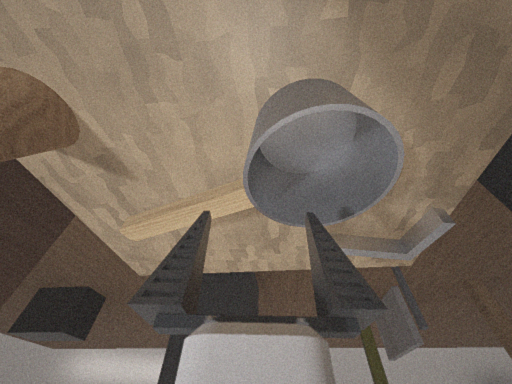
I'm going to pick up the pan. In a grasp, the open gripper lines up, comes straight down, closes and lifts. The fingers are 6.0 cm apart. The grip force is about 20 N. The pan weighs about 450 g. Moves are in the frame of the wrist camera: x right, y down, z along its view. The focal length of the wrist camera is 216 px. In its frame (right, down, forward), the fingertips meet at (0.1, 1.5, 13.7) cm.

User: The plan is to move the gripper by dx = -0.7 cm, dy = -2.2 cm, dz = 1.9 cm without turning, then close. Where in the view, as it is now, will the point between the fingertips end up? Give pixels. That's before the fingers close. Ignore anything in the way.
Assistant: (248, 182)

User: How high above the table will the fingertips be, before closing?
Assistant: 7.1 cm

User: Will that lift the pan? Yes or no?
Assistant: No
